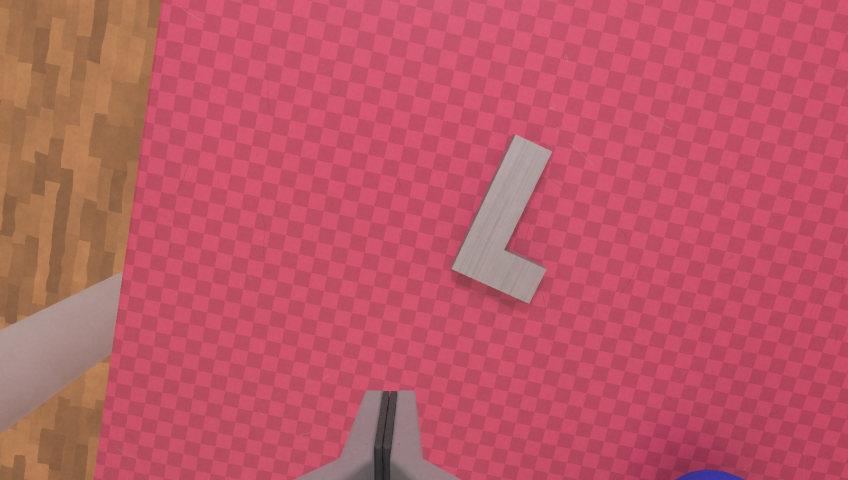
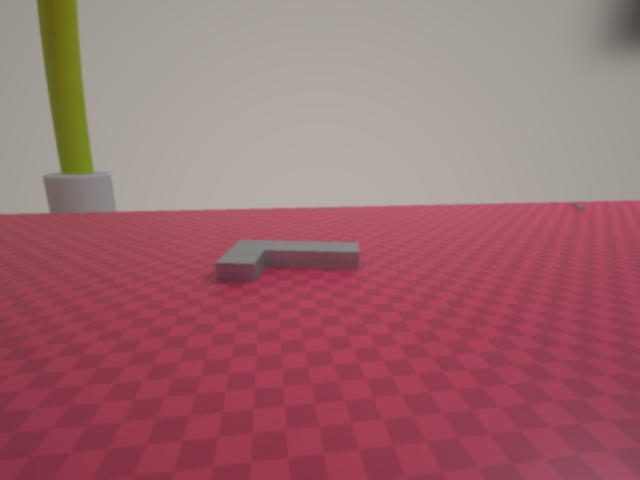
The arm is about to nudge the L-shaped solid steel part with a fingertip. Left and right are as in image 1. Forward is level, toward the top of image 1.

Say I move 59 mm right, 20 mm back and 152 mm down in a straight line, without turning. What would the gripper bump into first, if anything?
Nothing
